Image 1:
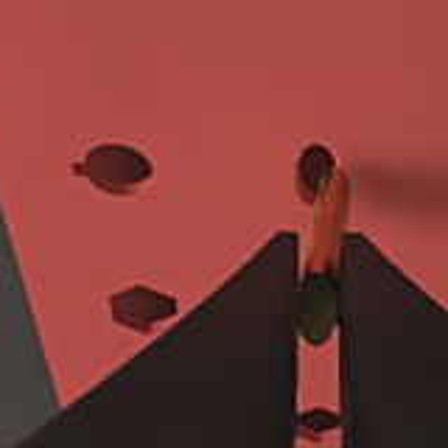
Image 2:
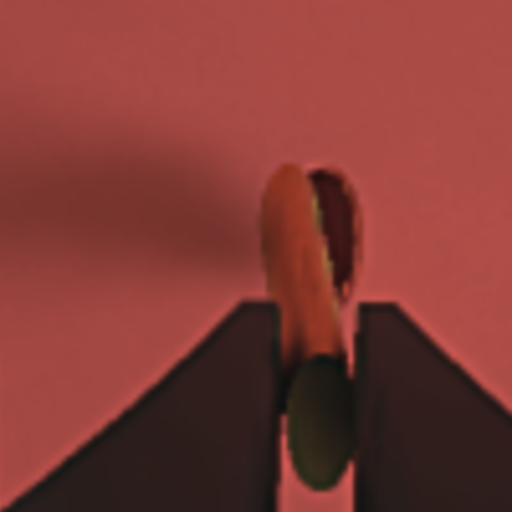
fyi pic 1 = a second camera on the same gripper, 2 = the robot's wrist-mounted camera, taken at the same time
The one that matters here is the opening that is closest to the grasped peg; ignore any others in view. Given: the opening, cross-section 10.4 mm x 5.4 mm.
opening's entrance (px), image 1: (317, 176)
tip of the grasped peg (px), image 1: (334, 198)
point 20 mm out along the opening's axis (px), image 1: (308, 287)
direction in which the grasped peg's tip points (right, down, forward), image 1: [0.08, -0.46, 0.88]
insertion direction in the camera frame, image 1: [0.06, -0.74, 0.67]
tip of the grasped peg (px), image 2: (289, 223)
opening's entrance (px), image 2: (320, 240)
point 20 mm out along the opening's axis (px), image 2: (337, 255)
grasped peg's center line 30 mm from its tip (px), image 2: (320, 416)
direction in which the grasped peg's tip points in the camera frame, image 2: [-0.07, -0.46, 0.88]
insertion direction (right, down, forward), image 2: [-0.05, -0.13, 0.99]
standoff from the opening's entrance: 0.003 m
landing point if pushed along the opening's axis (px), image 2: (287, 222)
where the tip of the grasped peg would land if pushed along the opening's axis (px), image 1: (335, 184)

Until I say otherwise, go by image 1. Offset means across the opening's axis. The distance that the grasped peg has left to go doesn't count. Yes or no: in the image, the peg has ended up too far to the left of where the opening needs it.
No

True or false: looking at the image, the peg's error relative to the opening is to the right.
True

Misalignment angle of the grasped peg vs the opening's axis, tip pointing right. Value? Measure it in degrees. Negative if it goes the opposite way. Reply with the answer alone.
2

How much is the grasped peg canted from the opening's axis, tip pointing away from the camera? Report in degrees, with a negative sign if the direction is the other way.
20

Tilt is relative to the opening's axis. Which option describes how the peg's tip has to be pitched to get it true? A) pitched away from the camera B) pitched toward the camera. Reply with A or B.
B

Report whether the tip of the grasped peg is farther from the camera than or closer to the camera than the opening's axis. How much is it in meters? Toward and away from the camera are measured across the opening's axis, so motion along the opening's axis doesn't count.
farther, 0.001 m

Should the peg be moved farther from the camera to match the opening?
No
